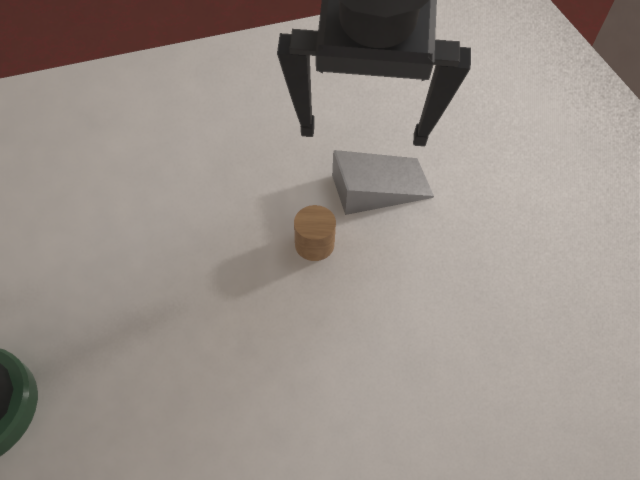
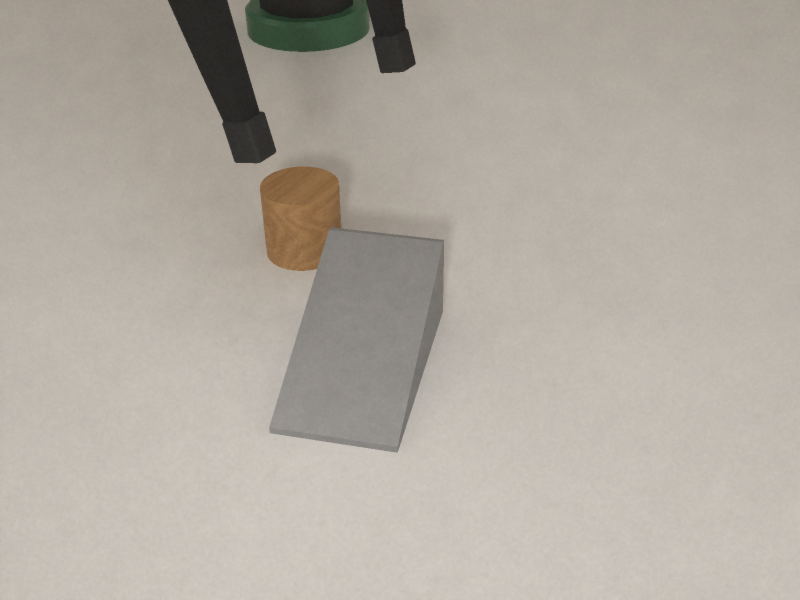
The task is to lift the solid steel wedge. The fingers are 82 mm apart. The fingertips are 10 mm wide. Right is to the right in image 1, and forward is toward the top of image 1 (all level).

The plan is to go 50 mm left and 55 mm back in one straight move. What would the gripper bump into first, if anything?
Nothing
